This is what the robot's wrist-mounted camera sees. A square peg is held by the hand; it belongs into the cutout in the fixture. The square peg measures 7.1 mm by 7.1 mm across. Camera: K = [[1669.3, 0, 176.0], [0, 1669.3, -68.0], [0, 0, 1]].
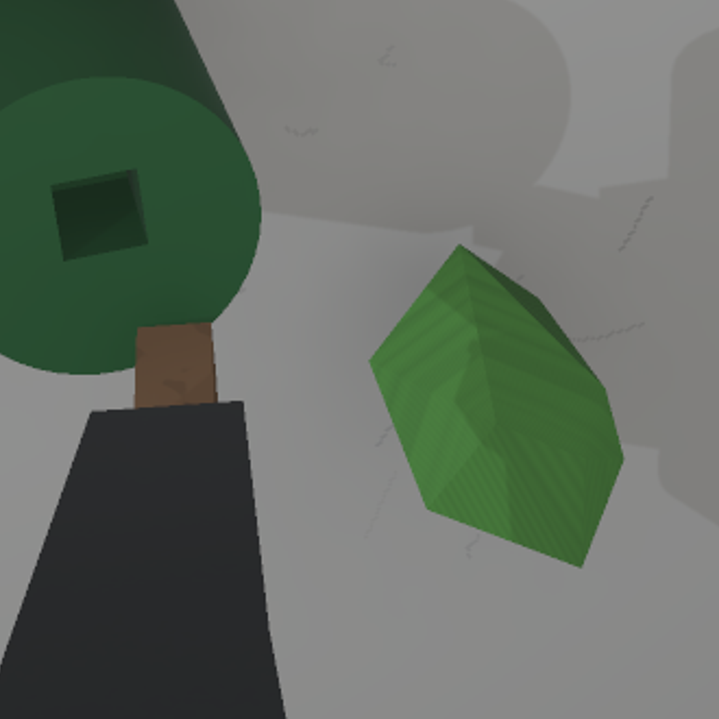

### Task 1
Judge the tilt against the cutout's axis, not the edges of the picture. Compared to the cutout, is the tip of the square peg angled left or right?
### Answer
Right.
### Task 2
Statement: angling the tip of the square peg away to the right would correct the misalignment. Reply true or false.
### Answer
false
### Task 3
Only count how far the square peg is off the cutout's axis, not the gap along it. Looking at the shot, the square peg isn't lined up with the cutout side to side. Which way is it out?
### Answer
Right
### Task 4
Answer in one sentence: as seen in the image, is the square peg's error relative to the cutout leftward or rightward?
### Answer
Its error is rightward.
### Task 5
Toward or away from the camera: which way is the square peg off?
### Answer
Away from the camera
